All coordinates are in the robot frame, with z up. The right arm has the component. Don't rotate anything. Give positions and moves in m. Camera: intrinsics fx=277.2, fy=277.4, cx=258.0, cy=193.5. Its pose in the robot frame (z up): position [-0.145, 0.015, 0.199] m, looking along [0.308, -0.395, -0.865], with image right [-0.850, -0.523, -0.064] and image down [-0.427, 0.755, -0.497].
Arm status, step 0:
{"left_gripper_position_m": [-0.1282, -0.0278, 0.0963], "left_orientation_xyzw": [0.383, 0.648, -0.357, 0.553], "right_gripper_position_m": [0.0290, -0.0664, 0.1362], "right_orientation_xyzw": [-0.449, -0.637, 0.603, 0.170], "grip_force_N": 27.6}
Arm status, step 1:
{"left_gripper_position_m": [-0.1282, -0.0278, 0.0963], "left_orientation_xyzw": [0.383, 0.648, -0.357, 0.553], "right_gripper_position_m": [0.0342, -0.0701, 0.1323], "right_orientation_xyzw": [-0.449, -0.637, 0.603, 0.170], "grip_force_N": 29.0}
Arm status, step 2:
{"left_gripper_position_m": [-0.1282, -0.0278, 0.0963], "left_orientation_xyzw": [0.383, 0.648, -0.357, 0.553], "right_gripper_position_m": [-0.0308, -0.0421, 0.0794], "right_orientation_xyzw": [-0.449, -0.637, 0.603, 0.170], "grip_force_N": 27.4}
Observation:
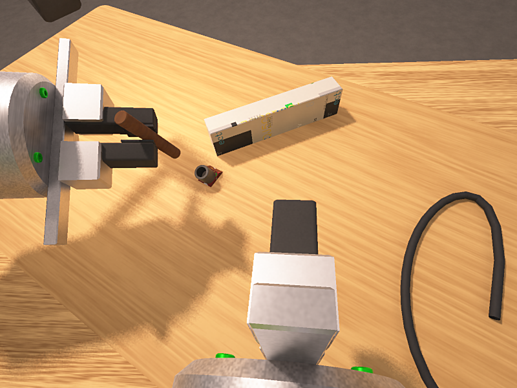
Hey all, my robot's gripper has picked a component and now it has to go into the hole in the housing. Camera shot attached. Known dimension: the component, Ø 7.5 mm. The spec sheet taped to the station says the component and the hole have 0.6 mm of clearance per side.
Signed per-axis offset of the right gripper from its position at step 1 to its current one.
[-0.0650, 0.0280, -0.0529]
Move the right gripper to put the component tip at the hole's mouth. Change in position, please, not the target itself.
[0.0016, -0.0139, -0.0406]
